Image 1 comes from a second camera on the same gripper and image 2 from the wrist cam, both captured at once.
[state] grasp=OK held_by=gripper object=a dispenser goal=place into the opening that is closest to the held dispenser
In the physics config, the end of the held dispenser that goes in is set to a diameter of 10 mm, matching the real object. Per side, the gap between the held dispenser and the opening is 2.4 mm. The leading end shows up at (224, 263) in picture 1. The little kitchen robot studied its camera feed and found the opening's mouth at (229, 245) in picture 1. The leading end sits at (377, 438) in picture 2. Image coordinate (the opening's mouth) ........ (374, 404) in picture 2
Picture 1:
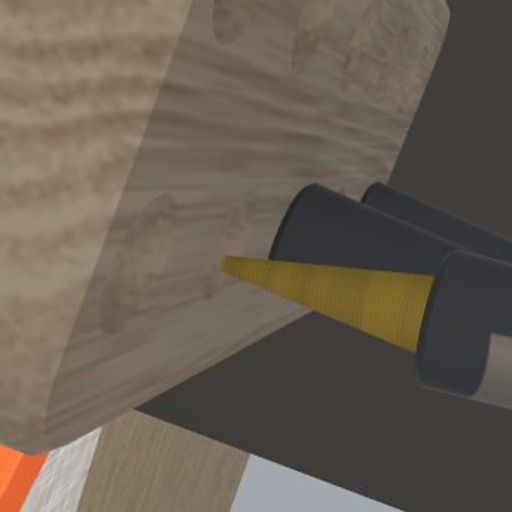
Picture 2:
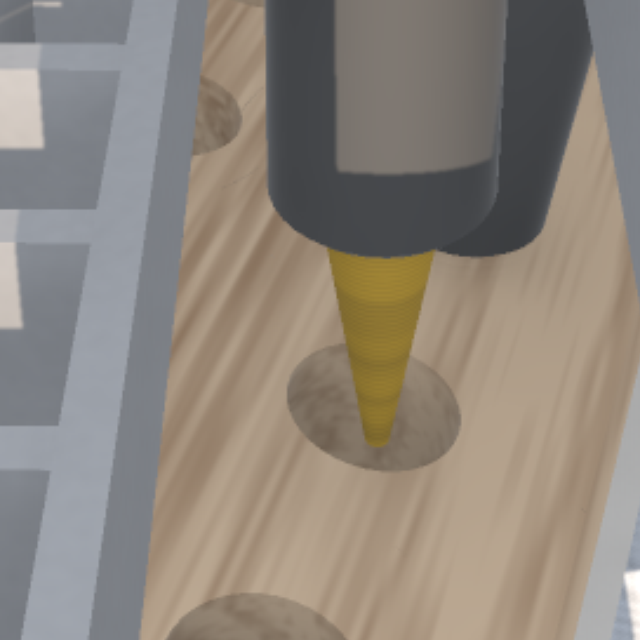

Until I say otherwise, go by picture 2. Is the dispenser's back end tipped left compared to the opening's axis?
yes
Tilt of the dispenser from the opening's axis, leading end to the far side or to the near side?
far side
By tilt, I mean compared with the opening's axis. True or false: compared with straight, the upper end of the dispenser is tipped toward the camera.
True
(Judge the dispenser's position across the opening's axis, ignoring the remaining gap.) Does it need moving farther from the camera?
Yes.
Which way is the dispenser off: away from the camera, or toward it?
toward
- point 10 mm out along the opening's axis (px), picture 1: (309, 278)
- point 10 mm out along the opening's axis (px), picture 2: (397, 312)
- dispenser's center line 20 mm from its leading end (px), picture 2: (381, 242)
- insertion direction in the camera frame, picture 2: [-0.19, 0.88, 0.43]
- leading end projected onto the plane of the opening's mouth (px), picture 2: (373, 450)
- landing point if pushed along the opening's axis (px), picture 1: (213, 259)
